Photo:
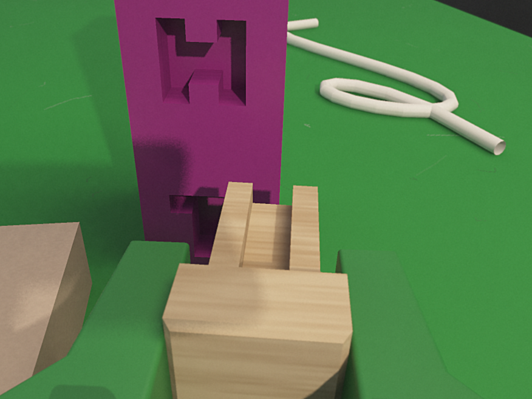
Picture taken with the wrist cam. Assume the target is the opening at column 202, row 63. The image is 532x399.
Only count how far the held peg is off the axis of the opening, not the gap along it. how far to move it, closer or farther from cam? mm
closer, 19.5 mm
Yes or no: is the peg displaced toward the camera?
No
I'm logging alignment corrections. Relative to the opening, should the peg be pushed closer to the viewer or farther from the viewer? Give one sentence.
It should be pushed closer to the viewer.
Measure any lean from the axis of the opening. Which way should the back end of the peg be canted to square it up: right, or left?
It should be canted right.
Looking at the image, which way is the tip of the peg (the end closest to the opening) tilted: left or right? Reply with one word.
right
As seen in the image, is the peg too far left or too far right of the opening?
Too far right
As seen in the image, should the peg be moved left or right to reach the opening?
Left
